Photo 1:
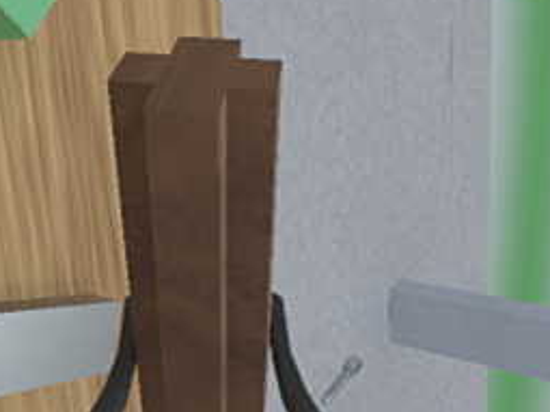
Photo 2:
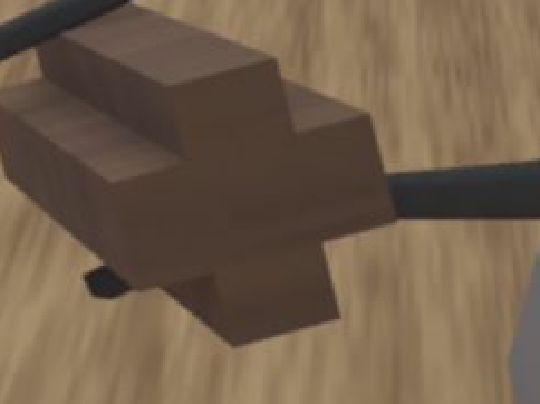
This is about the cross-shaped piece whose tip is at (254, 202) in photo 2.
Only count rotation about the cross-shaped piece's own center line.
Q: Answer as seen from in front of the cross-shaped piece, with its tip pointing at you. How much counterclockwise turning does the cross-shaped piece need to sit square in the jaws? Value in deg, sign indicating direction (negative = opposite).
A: +10
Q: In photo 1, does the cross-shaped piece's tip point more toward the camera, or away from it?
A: Toward
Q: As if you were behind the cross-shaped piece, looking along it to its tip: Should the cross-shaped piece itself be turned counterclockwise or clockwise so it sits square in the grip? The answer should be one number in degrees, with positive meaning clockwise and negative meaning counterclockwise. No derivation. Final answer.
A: +10
